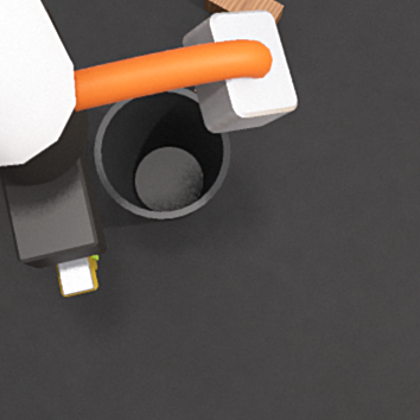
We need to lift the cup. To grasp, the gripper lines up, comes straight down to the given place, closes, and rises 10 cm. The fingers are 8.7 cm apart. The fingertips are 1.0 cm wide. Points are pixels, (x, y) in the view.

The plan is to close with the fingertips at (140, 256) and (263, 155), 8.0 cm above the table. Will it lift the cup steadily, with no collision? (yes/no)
no
